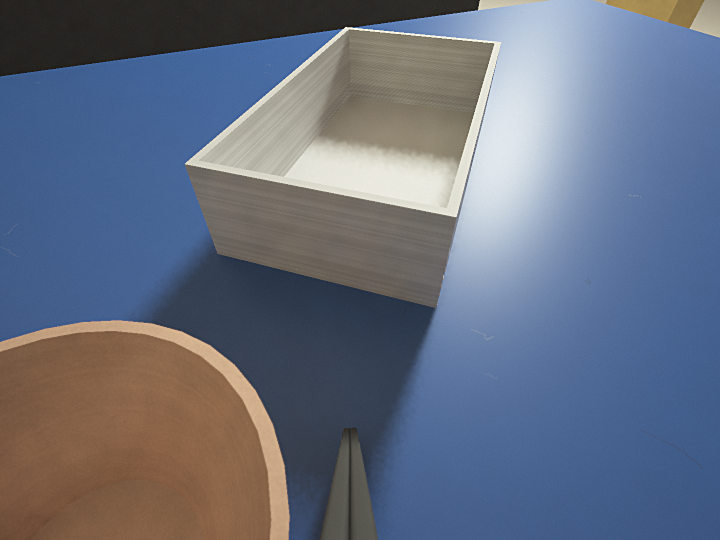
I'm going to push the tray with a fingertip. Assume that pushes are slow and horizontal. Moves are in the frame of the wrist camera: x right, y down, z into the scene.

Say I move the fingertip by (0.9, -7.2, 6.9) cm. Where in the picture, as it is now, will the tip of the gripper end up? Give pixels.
(370, 233)

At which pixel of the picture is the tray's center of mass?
(379, 144)

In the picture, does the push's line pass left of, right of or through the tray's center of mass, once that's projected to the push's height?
Through it

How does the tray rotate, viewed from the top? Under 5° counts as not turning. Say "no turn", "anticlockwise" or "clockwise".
no turn
